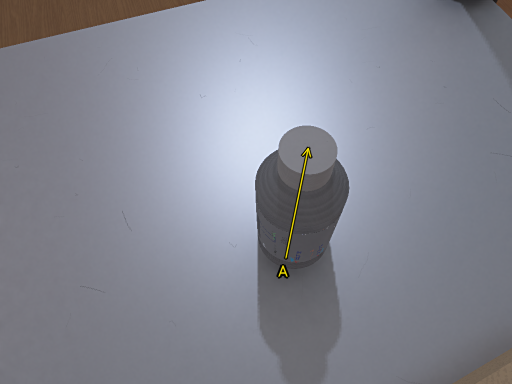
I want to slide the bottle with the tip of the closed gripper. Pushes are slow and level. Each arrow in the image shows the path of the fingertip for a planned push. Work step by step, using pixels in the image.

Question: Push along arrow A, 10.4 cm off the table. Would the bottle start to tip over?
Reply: Center of mass: (297, 206)
Path: (285, 258) to (308, 148)
The push is 10.4 cm up, and the edge of the base is 2.6 cm past the center of mass.
Tipping takes table friction over about 0.2, and most tables have more.
Answer: Yes
